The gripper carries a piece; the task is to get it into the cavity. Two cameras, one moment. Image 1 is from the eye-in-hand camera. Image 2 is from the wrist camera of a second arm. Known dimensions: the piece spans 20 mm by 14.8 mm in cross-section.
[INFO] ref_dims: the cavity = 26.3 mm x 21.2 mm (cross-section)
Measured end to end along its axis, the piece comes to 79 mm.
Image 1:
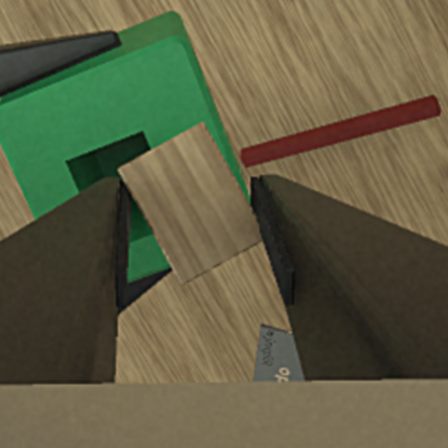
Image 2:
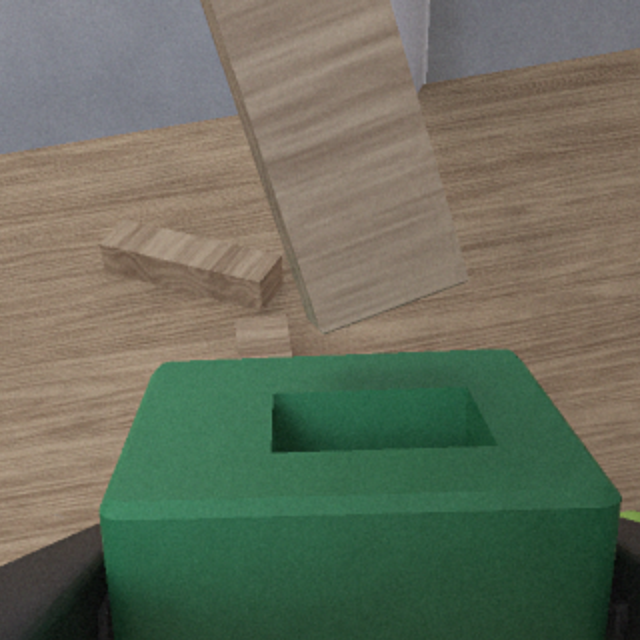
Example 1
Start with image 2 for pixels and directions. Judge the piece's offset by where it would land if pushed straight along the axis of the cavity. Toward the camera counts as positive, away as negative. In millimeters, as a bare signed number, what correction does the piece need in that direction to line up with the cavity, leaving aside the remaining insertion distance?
15.0
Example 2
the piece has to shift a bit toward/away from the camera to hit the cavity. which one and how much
toward, 15.0 mm
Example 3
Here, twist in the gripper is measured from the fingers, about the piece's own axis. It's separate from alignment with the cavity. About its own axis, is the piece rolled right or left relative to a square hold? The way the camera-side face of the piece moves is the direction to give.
Right
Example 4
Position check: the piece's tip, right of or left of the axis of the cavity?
Right
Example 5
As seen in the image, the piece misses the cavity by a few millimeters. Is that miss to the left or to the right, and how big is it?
To the right, 1.0 mm
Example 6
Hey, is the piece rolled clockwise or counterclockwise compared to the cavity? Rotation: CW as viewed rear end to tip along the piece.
Counterclockwise
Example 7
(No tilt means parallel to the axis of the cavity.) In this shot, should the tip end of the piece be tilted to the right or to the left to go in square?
It should be tilted to the left.
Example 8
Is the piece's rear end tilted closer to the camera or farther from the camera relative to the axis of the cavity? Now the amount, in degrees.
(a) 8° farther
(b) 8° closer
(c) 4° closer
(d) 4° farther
d
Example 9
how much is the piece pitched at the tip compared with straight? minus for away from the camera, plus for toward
+4°
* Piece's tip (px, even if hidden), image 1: [183, 193]
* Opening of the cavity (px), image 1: [123, 192]
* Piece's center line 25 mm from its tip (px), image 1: [185, 196]
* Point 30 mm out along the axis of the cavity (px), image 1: [120, 236]
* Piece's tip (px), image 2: [384, 302]
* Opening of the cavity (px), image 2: [376, 417]
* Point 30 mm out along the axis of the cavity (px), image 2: [377, 171]
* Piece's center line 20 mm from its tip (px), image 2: [338, 156]
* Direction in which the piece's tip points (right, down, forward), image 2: [0.34, 0.90, 0.29]
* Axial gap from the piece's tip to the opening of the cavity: 11.0 mm
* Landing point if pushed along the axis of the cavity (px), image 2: [383, 379]
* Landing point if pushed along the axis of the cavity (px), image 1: [181, 179]
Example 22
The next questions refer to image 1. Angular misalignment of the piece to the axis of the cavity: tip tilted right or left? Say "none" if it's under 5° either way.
none
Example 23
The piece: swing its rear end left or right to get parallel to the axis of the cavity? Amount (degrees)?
1° right
